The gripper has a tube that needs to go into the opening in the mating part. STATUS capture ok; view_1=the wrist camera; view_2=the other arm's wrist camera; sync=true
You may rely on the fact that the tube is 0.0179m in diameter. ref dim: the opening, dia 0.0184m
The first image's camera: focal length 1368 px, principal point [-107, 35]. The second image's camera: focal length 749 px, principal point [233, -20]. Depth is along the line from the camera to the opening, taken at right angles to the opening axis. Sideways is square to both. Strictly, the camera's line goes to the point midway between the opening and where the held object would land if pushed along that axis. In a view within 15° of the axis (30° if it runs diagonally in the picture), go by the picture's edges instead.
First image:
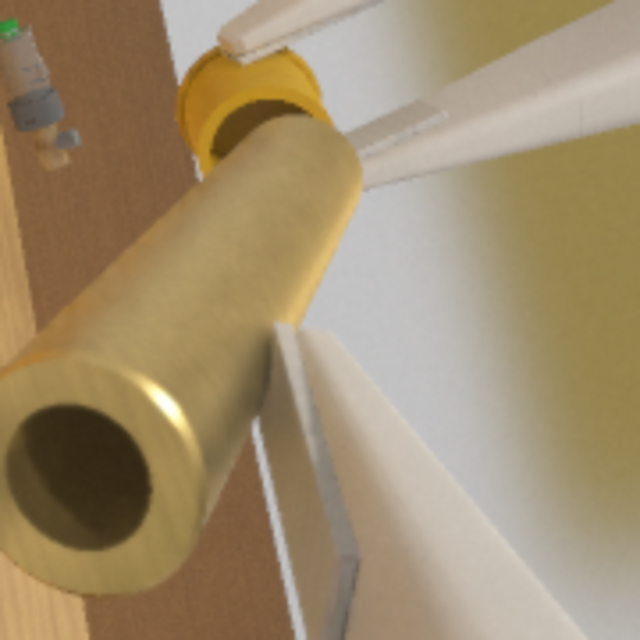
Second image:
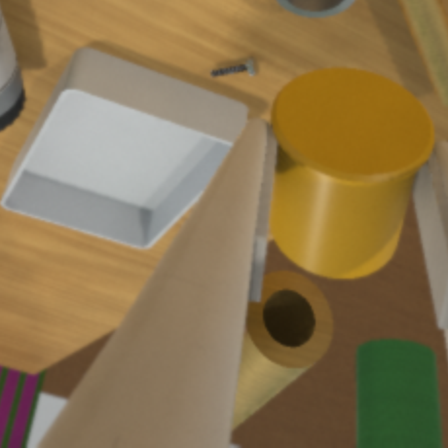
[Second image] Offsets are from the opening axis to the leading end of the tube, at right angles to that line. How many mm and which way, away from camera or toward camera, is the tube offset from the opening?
2.8 mm toward the camera.

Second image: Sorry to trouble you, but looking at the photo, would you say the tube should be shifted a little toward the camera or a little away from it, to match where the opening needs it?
away

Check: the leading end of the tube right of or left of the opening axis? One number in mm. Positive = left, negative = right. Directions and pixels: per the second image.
5.0

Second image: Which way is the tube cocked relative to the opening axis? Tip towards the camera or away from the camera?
towards

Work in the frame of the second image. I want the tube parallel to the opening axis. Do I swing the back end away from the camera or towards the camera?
towards
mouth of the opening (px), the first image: [268, 152]
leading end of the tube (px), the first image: [297, 176]
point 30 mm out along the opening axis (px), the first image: [299, 224]
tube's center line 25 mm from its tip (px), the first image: [269, 214]
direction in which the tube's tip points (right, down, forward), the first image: [0.41, -0.10, 0.91]
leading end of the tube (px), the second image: [289, 317]
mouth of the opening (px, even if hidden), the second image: [333, 222]
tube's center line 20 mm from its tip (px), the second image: [258, 348]
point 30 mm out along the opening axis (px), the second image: [314, 323]
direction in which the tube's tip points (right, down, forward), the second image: [0.27, -0.65, -0.71]
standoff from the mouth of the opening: 26.0 mm
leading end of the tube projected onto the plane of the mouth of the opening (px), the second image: [302, 228]
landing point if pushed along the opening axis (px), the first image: [270, 119]

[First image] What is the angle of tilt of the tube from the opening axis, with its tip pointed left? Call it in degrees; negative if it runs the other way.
-12

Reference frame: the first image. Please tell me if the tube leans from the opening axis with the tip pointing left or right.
right
